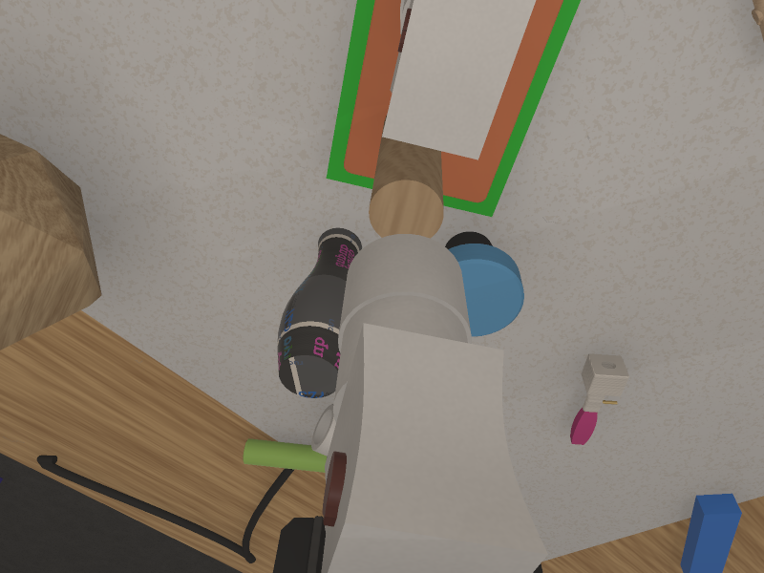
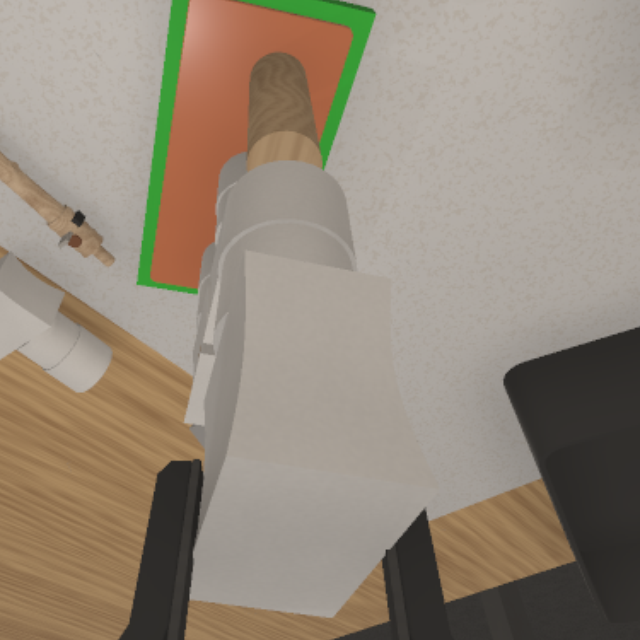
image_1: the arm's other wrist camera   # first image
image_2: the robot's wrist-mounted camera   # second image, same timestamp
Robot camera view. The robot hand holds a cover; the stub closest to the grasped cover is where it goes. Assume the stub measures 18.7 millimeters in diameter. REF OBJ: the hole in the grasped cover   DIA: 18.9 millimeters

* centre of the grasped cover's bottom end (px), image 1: [404, 282]
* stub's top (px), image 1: [406, 214]
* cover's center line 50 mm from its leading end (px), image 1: [404, 489]
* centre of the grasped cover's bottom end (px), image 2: [286, 211]
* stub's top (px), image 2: [284, 165]
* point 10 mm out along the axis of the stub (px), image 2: [285, 186]
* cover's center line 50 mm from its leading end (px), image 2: [288, 424]
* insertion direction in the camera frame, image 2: [0.00, -0.59, 0.81]
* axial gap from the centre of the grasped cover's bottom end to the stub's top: 24 mm
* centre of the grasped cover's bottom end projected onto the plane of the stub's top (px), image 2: [282, 155]
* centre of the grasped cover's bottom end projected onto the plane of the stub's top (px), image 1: [407, 224]

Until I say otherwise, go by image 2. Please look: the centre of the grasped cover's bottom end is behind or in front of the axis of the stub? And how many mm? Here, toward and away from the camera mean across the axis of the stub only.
in front, 3 mm

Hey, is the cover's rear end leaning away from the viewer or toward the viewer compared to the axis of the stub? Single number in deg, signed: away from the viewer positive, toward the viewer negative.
1

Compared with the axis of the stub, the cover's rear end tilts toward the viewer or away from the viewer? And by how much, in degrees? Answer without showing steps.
away, 1 deg

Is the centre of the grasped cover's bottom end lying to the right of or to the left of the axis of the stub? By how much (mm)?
0 mm

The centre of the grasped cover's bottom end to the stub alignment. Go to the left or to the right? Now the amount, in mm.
0 mm

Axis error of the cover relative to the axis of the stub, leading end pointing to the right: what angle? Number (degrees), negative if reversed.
2

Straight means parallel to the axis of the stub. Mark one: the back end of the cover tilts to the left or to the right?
left

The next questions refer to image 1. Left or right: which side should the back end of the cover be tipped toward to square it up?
Left
